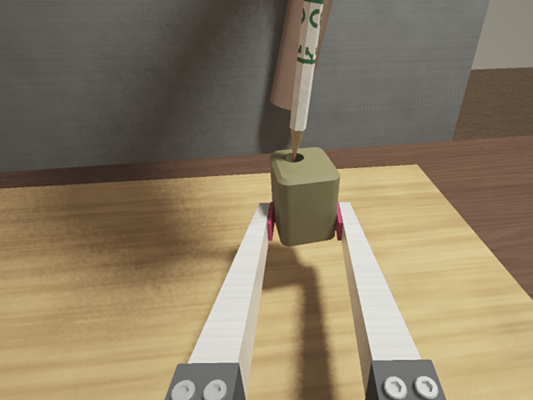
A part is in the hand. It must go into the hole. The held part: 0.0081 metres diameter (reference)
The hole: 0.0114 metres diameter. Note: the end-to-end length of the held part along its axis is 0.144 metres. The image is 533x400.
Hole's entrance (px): [293, 157]
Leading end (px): [293, 159]
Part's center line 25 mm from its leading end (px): [299, 112]
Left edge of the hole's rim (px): [282, 157]
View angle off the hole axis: 63°
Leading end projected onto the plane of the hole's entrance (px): [293, 159]
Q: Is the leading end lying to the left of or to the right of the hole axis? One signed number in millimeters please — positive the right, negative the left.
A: 0.2
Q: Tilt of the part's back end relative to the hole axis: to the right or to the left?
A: Right
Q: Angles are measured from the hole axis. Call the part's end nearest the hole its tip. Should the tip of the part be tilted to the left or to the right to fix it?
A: The tip should be tilted to the right.
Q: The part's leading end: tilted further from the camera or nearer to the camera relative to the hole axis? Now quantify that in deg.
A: 0°
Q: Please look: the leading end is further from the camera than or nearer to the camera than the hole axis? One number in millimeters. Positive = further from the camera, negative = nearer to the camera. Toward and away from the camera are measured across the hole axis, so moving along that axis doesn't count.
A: -2.4
